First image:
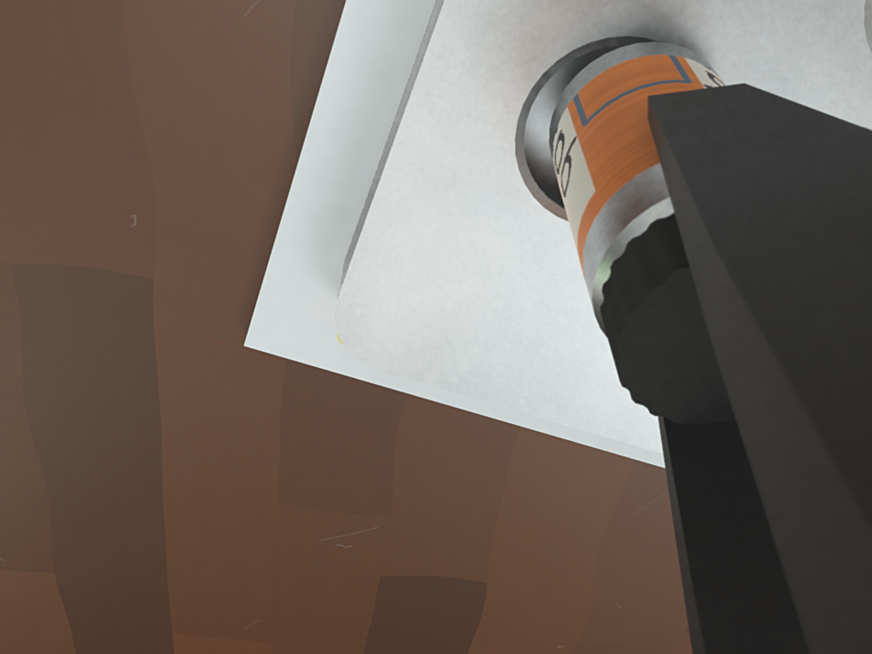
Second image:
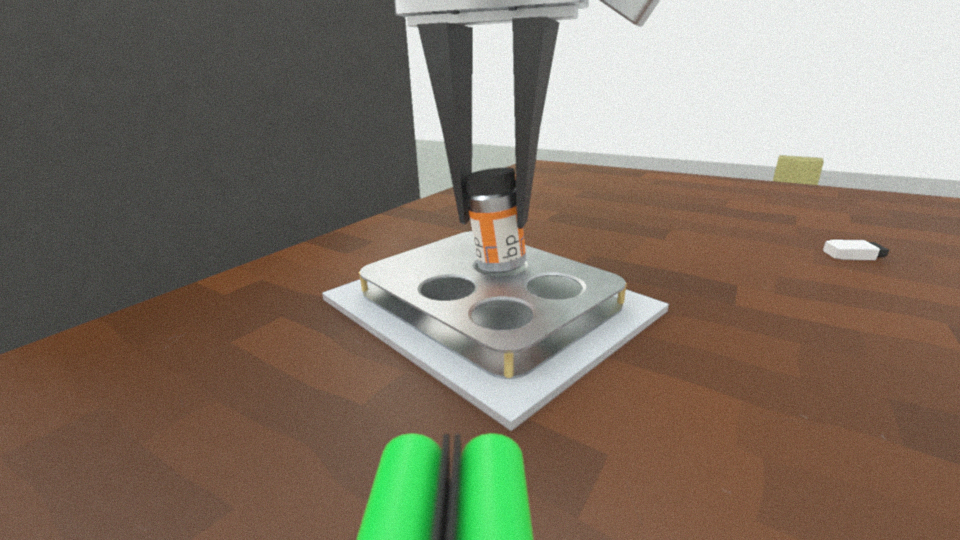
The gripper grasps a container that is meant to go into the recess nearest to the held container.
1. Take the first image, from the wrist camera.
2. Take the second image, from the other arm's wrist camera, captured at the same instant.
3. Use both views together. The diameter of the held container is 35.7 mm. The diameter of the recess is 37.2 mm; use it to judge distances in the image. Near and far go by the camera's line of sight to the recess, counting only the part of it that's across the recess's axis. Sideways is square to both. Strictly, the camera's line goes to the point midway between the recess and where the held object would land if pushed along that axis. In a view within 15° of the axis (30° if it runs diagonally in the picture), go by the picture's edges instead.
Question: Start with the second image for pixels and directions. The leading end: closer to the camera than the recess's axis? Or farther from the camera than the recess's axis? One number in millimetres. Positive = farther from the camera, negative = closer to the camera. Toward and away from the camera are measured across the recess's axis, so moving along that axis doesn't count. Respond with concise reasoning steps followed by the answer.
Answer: The second image: leading end at (502, 264), recess at (500, 264)
The first image: leading end at (635, 125), recess at (613, 138)
Let g be the gap along the axis, d the offset away from the second image's camera, and s the offset to the right in the second image
s ≈ 1.9 mm
In the second image it looks 0.2 mm out along the axis: 0.92 g + 0.4 d = 0.2
In the first image it looks 4.9 mm across the axis (right is positive): -0.98 d + 0.18 s = 4.9
Solving: g = 2.2 mm, d = -4.7 mm
Answer: -4.7
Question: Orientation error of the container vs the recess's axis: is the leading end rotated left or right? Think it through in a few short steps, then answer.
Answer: Leading end at (502, 264)
50 mm back along its center line: (493, 197)
If it were straight, that would be at (502, 197)
The difference has a component of 9.0 px left
At about 1.45 px/mm, that's 9.0 / 1.45 = 6.2 mm
Its tail end leans asin(6.2 / 50) = 7° that way, so its leading end points right
Answer: Right
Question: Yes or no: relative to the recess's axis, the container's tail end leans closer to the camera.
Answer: No
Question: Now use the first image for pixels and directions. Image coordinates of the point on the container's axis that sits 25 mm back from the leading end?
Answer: (664, 188)
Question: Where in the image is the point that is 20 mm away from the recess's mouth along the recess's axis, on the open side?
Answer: (634, 175)
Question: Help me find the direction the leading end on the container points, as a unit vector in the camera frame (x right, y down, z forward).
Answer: [-0.02, -0.65, 0.76]
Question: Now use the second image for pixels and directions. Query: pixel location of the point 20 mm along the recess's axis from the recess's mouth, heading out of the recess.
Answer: (499, 239)
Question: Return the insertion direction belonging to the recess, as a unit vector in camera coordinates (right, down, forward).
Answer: [0.03, 0.91, 0.41]
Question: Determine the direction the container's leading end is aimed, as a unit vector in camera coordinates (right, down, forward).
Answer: [0.15, 0.92, 0.37]
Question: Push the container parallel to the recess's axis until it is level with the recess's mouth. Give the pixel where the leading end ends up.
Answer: (502, 267)
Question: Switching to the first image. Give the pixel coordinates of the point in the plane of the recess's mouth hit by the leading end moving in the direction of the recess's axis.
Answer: (632, 121)
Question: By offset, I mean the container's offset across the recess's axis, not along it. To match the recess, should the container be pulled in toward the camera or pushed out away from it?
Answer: Pushed out
